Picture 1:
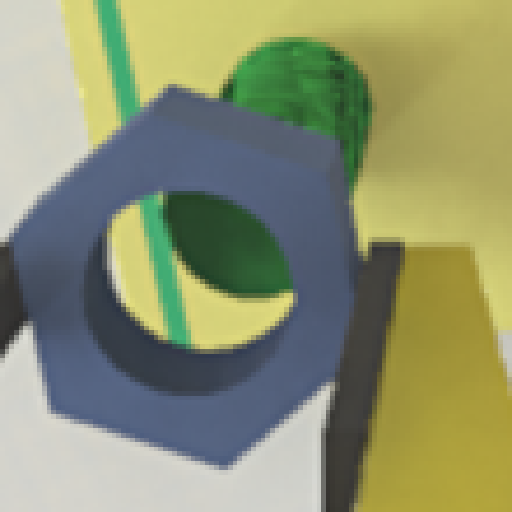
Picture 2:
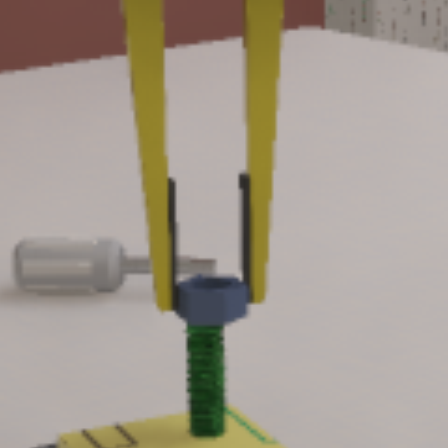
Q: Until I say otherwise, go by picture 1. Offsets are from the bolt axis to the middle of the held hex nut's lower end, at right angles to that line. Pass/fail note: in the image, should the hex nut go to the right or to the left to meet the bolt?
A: To the right
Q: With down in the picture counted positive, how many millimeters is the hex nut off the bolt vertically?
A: 2 mm
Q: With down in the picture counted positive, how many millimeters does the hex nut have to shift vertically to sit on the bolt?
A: -2 mm
